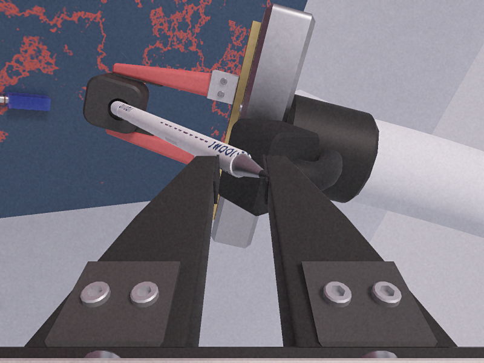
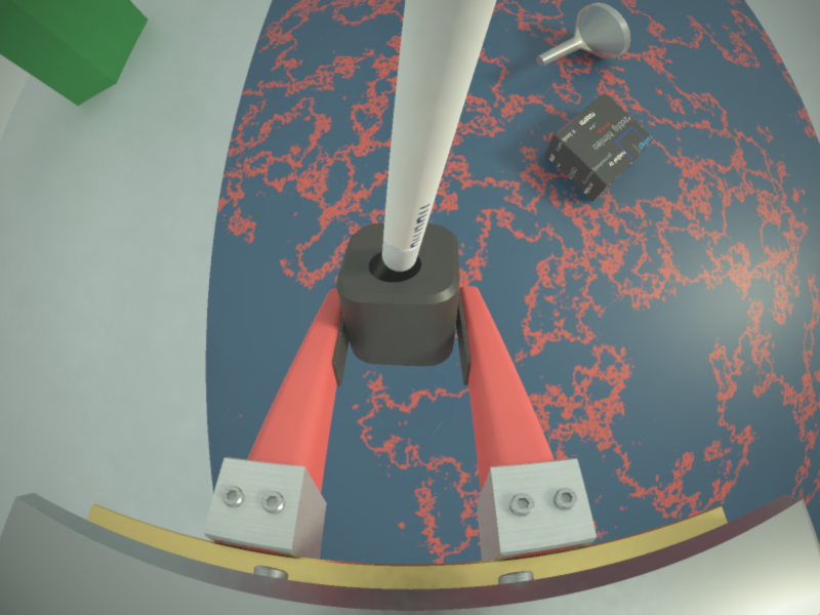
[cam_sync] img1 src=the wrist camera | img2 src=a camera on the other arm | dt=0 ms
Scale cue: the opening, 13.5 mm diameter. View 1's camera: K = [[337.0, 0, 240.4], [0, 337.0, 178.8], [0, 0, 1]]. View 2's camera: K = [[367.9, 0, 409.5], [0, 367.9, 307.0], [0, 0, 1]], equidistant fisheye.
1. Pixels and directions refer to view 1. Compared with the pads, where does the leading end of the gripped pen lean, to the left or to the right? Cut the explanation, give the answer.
left
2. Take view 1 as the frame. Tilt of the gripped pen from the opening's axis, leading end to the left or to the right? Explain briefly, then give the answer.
Leading end at [117, 108]
50 mm back along its center line: [148, 122]
If it were straight, that would be at [91, 126]
The difference has a component of 54.2 px to the right
At about 2.16 px/mm, that's 54.2 / 2.16 = 25.1 mm
Its rear end leans asin(25.1 / 50) = 30° that way, so its leading end points to the left
Final answer: left
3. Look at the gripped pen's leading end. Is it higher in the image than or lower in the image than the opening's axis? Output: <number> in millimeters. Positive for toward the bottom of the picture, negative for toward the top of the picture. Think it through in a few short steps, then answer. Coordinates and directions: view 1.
Leading end at [117, 108], opening at [119, 109]
Gap along the axis ≈ 2.0 mm
Pushed straight in, it lands at [118, 107]
Its miss has a component of 2.2 px toward the top of the picture
Scale that way ≈ 1.68 px/mm
Offset = 2.2 / 1.68 = 1.3 mm
Final answer: -1.3
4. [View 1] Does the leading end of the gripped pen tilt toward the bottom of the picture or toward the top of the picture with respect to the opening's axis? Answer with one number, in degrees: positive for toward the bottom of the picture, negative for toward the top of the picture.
0
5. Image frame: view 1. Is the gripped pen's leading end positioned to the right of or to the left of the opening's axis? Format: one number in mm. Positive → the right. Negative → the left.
-0.4
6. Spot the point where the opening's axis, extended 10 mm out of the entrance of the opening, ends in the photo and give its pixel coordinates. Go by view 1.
[115, 112]
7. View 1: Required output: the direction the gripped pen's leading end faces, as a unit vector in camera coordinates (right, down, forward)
[-0.58, -0.30, 0.76]
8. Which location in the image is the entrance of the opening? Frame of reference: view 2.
[394, 264]
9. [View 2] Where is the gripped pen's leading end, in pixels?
[399, 256]
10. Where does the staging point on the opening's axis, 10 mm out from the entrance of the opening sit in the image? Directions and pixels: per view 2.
[392, 231]
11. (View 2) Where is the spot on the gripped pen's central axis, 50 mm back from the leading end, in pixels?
[426, 113]
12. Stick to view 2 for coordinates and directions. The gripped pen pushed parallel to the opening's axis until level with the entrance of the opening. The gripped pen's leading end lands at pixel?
[399, 262]
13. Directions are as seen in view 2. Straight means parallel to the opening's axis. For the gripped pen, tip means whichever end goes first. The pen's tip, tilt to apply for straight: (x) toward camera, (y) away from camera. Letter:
x
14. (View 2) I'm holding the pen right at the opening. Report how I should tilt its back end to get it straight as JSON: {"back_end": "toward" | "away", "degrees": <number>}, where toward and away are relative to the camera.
{"back_end": "away", "degrees": 30}
